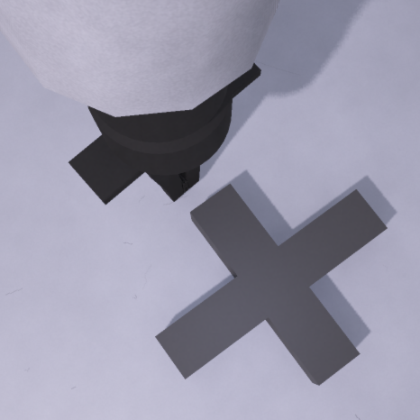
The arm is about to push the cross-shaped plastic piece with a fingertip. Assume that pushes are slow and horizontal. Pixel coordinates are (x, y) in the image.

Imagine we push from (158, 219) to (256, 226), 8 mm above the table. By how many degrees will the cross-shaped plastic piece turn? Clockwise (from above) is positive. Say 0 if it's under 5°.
28
